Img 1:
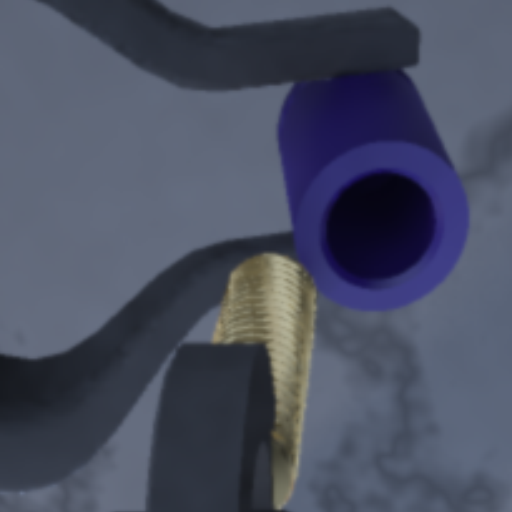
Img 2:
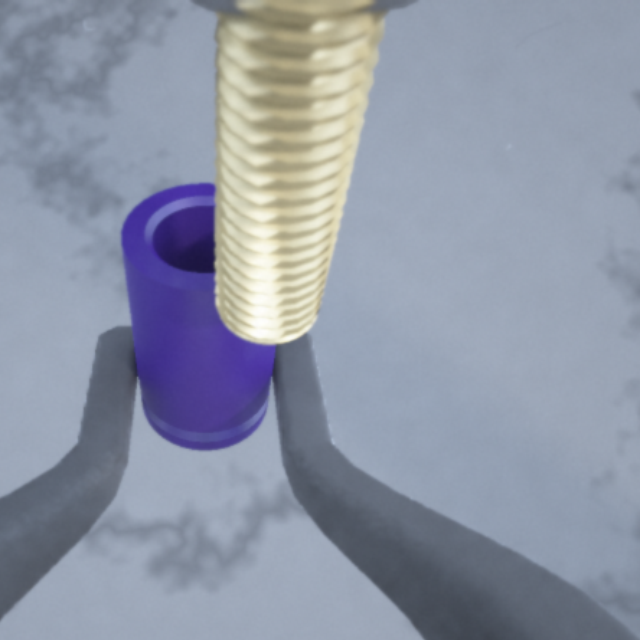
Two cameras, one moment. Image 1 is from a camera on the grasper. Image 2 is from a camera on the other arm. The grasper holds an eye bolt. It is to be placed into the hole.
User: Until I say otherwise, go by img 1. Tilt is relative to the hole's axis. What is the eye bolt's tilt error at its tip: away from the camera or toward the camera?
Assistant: The tip is off by 3° away from the camera.

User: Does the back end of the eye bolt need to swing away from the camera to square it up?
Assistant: Yes

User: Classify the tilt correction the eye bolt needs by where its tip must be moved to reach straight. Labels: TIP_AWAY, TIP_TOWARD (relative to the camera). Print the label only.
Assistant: TIP_TOWARD

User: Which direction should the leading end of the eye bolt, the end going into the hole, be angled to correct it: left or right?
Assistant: left

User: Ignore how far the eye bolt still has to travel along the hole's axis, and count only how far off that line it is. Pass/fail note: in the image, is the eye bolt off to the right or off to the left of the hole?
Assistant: Off to the left

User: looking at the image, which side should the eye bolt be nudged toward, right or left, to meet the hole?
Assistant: right

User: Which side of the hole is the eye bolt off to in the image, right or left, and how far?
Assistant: Left, 10 mm

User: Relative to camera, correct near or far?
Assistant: Near

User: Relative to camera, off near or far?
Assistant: Far

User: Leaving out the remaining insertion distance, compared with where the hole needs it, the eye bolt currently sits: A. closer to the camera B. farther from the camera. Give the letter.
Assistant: B
